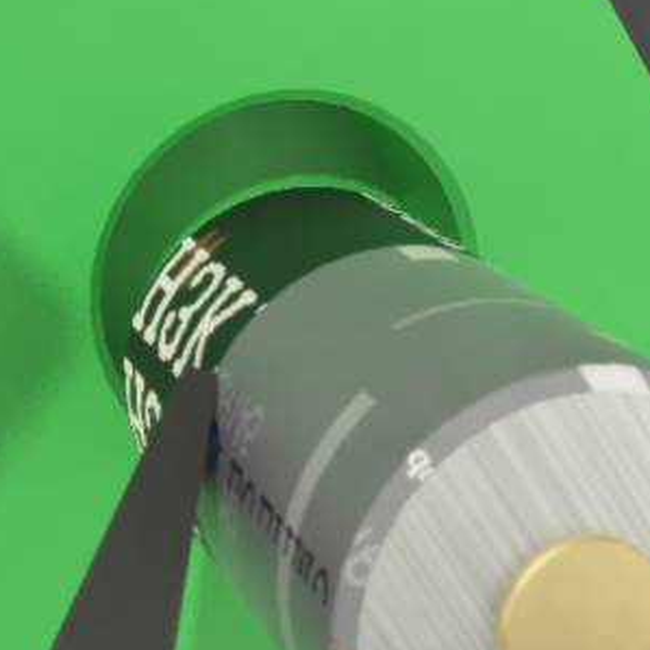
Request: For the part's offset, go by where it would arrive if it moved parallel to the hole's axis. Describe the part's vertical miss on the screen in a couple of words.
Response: Too far down
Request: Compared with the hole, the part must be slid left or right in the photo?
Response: Right
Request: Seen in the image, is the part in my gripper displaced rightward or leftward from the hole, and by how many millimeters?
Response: Leftward, 1.7 mm
